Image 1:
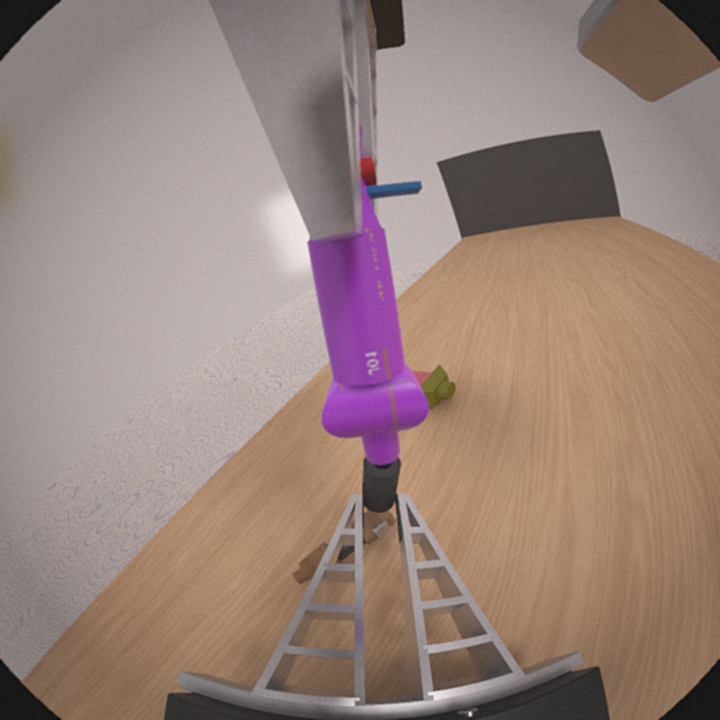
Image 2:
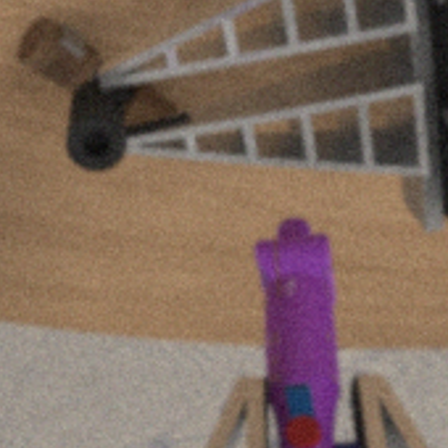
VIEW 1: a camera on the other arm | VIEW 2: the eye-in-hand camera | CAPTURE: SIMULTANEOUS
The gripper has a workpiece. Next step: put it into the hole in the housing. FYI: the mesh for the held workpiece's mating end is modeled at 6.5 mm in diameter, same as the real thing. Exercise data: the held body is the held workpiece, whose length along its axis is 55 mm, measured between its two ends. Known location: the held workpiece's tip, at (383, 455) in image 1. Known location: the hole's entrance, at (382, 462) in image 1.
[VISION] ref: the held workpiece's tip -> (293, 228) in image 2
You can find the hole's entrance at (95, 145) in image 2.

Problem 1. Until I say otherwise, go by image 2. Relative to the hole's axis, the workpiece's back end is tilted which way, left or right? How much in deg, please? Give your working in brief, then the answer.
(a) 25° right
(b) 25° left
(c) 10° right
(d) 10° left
Tip at (293, 228)
30 mm back along its center line: (301, 356)
If it were straight, that would be at (332, 328)
The difference has a component of 32.4 px left
At about 6.22 px/mm, that's 32.4 / 6.22 = 5.2 mm
Its back end leans asin(5.2 / 30) = 10° that way, so its tip points right
Answer: d

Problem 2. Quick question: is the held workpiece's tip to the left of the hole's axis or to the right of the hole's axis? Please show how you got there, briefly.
Tip at (293, 228), hole at (95, 145)
Gap along the axis ≈ 43.3 mm
Pushed straight in, it lands at (255, 130)
Its miss has a component of 160.7 px right
Scale that way ≈ 4.21 px/mm
Offset = 160.7 / 4.21 = 38.2 mm
Answer: right

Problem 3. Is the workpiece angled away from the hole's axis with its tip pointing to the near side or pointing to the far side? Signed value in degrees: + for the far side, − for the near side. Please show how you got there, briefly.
If it were straight, the workpiece would be seen about 35° from end-on
It's seen about 46° from end-on
Its back end leans 46 - 35 = 11° to the far side, so its tip points to the near side
Answer: -11

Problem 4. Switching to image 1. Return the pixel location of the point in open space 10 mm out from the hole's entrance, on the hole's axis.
(384, 443)

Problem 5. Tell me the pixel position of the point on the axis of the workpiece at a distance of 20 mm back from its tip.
(365, 350)

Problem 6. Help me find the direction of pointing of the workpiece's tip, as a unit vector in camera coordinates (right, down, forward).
[0.17, 0.95, 0.28]

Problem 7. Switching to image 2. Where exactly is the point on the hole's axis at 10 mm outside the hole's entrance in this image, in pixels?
(94, 165)

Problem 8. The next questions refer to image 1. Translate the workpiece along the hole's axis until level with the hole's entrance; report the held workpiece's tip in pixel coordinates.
(371, 554)
